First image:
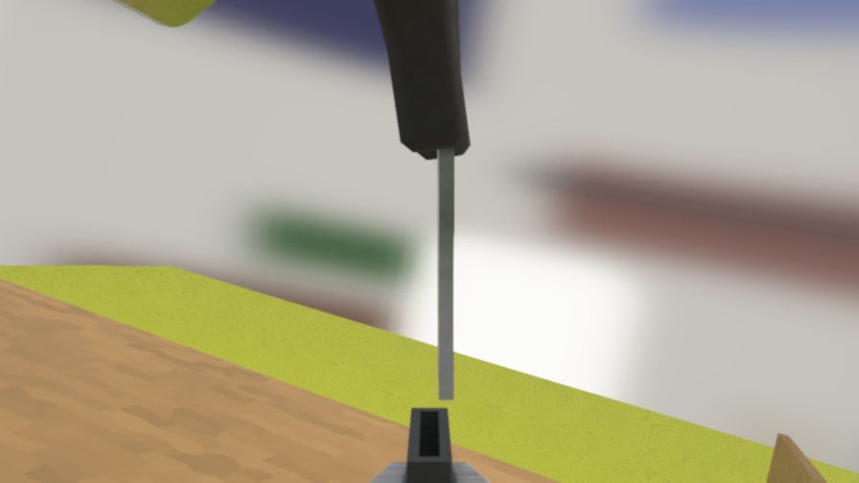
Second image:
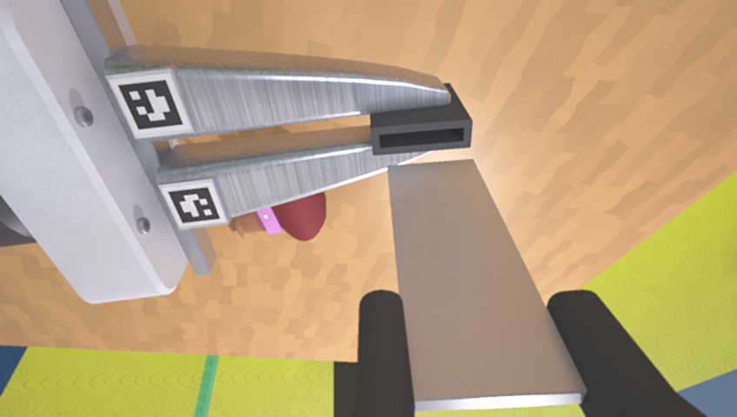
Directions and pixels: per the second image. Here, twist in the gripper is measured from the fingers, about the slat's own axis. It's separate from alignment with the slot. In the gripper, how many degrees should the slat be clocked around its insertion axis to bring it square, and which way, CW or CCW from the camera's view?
5° CW
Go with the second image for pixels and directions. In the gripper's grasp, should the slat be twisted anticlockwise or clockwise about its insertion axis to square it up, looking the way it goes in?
Clockwise
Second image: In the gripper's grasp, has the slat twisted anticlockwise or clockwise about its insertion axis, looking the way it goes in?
Anticlockwise
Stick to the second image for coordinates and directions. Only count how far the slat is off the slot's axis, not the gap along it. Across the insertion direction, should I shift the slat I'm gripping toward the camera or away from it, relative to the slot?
I should shift it toward the camera.
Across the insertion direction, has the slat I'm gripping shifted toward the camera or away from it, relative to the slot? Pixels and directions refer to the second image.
It has shifted away from the camera.
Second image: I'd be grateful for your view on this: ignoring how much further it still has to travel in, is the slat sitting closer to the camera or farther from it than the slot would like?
farther
